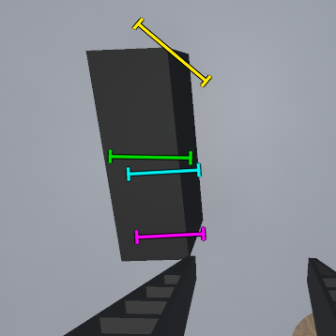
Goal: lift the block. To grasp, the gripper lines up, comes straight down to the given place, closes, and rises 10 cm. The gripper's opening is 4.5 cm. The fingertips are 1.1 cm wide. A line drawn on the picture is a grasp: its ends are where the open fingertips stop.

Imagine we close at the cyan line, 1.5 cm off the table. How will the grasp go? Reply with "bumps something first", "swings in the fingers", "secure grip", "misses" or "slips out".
secure grip
